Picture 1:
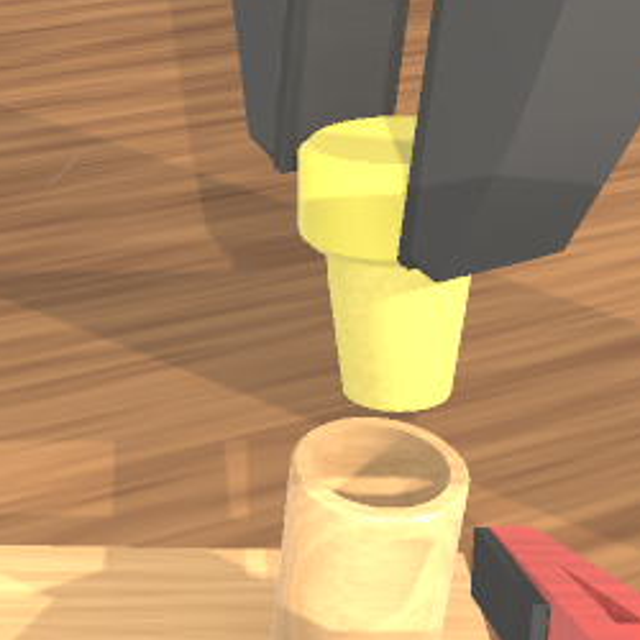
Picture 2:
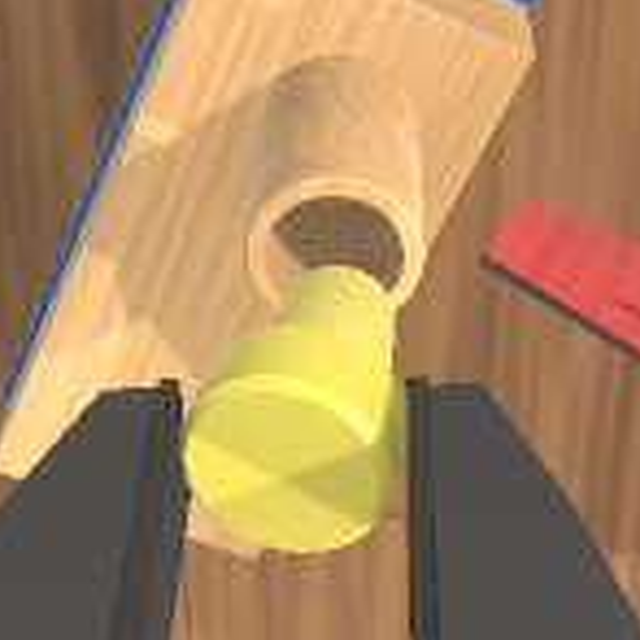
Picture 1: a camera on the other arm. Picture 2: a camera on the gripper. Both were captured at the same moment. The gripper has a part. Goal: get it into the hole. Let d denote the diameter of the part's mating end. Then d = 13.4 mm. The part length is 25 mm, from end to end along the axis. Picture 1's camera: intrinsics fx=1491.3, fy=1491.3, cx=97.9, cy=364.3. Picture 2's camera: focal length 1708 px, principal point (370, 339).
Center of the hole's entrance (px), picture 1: (379, 465)
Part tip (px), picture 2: (341, 312)
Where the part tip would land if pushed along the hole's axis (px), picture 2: (343, 258)
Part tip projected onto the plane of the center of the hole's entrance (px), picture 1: (384, 470)
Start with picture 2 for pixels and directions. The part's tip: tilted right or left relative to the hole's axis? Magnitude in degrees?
Right, 10.4 degrees
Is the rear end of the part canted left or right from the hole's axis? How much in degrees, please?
Left, 10.4 degrees
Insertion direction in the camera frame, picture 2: [0.00, -0.55, 0.83]
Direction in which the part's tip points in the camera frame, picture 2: [0.18, -0.55, 0.81]
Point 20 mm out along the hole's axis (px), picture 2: (329, 371)
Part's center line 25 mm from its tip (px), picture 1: (400, 140)
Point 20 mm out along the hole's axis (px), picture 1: (404, 296)
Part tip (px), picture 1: (396, 388)
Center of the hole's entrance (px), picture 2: (333, 257)
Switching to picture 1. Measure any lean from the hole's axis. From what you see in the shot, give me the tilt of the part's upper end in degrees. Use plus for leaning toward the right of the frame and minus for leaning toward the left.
-6.7°
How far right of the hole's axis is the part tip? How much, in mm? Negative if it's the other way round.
1
